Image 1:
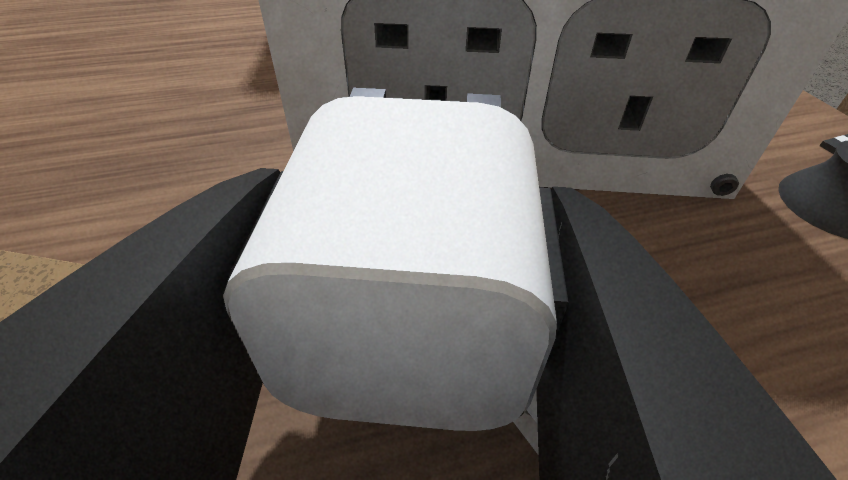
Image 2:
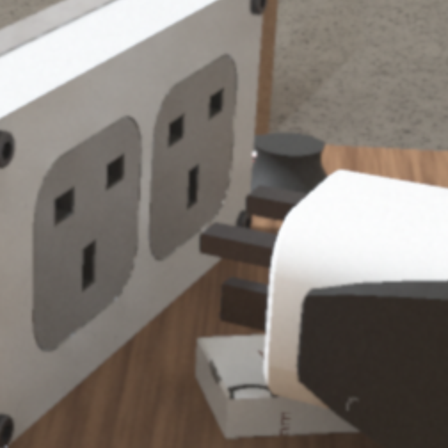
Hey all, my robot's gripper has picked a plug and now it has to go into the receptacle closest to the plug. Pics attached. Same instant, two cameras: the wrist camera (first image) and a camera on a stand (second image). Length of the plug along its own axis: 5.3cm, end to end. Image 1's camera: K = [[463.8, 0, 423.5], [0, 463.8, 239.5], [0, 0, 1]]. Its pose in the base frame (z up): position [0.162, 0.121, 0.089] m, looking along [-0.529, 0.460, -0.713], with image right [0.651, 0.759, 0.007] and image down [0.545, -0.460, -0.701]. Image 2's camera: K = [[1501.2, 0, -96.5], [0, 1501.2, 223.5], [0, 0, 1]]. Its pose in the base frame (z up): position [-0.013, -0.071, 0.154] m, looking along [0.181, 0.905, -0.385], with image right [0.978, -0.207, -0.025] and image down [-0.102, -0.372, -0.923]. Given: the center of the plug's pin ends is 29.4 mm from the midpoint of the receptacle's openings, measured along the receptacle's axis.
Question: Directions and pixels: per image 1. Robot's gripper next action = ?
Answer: It's lined up and straight, so push it straight in.
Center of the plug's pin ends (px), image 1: [425, 141]
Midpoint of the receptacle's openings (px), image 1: [436, 76]
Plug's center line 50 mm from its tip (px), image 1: [392, 349]
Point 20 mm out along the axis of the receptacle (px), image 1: [429, 117]
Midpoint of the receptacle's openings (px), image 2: [89, 232]
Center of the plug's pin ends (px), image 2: [225, 262]
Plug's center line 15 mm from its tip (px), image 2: [301, 279]
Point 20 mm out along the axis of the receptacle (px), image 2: [180, 252]
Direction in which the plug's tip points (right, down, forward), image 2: [-0.83, -0.19, 0.52]
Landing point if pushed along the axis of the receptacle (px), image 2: [89, 232]
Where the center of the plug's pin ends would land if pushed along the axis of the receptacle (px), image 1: [436, 76]
